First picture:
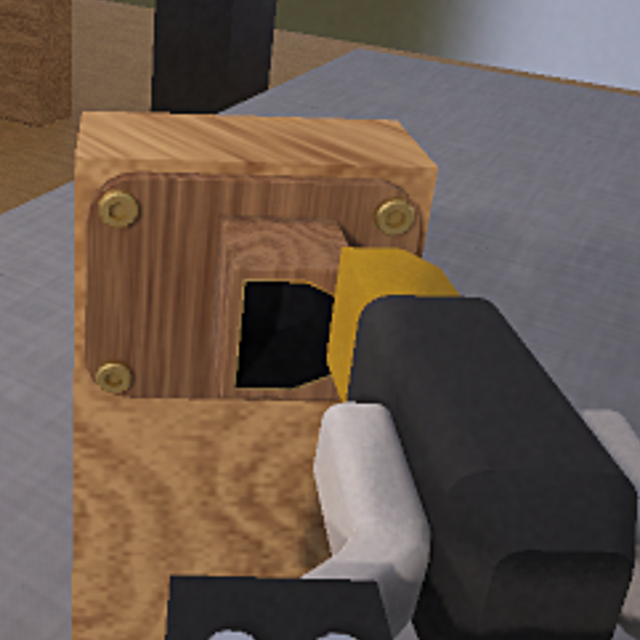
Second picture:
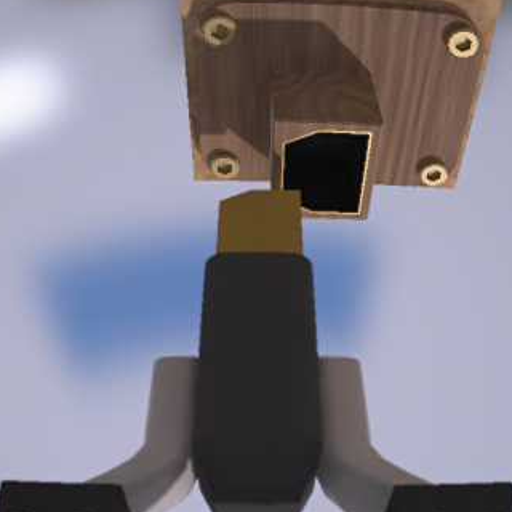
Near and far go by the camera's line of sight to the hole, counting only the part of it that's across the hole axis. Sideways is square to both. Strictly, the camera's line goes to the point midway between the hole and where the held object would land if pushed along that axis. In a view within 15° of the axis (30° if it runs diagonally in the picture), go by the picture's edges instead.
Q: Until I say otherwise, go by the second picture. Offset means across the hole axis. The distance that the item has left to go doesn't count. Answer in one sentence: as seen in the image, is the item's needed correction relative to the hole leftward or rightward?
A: Its needed correction is rightward.
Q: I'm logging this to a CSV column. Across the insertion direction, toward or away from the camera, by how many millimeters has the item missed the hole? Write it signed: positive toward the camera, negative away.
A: -8.2
